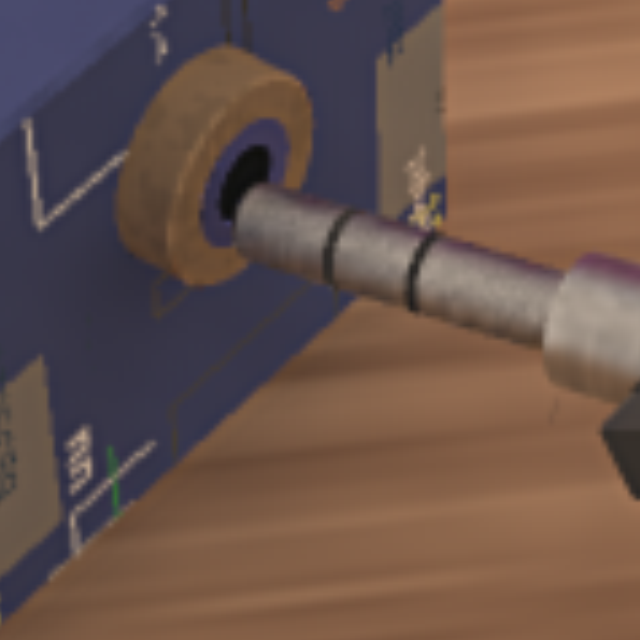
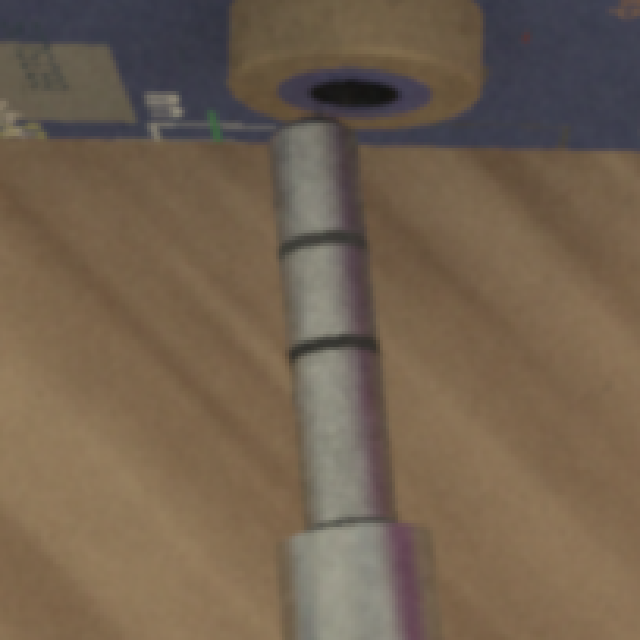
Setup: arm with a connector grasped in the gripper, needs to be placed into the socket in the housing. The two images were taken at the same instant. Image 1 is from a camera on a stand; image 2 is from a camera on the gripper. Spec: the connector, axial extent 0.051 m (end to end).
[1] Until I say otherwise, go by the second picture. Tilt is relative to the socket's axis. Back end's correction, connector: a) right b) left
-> b

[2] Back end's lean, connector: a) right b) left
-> a

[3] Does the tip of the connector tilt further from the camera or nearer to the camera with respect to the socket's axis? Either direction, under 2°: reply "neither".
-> further

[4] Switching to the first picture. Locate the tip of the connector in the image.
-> (246, 217)

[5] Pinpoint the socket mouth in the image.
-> (244, 183)

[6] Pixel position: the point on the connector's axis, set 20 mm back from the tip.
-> (465, 284)

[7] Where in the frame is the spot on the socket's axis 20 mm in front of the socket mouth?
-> (444, 288)

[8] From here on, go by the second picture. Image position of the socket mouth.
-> (354, 93)

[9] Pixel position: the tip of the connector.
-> (310, 128)

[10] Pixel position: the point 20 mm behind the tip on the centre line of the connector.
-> (338, 398)

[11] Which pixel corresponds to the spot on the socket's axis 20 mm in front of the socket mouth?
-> (346, 369)

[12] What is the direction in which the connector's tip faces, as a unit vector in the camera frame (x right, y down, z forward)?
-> [-0.10, -0.95, 0.30]

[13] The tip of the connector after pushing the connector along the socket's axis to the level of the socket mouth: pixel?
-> (312, 92)

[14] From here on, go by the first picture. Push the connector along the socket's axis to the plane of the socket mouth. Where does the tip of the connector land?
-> (220, 203)

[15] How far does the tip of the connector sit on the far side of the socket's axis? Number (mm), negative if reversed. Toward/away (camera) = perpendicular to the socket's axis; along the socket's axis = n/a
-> -1.9

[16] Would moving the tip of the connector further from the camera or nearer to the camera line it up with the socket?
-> further
